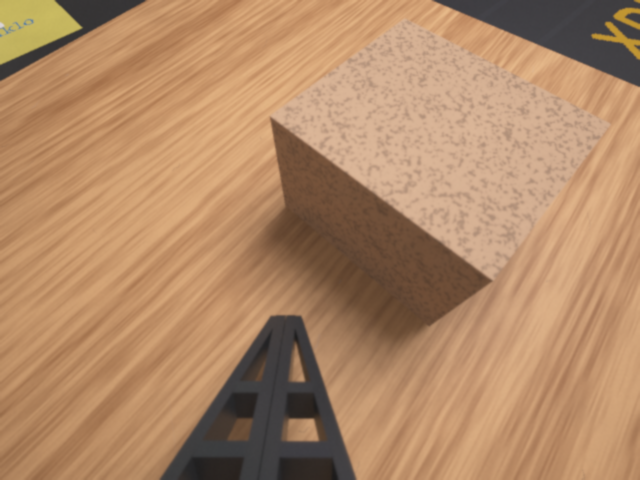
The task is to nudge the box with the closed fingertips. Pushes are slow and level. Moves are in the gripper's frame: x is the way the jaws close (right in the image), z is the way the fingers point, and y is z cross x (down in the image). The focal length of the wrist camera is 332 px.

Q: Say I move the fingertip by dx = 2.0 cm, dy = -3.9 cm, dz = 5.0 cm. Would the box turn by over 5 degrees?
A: Yes.

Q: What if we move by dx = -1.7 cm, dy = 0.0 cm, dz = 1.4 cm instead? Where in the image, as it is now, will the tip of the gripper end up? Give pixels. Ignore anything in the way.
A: [238, 292]

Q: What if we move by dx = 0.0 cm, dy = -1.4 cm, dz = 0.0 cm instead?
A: [284, 280]

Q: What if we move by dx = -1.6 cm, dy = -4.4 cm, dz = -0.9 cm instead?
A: [197, 182]
